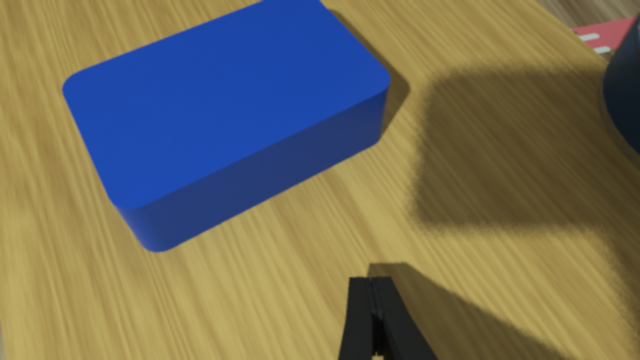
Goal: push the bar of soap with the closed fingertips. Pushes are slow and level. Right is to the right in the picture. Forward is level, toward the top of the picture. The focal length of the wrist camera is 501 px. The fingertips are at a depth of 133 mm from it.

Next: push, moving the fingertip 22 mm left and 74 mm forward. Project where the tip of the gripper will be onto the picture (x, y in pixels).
(295, 92)

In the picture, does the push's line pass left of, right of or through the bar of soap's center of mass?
Right of it

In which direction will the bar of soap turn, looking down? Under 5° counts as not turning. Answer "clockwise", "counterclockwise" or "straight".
counterclockwise

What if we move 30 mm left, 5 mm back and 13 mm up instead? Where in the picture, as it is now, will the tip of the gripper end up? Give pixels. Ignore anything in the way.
(250, 299)

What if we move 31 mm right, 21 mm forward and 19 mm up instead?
(489, 190)

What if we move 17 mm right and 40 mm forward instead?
(417, 172)
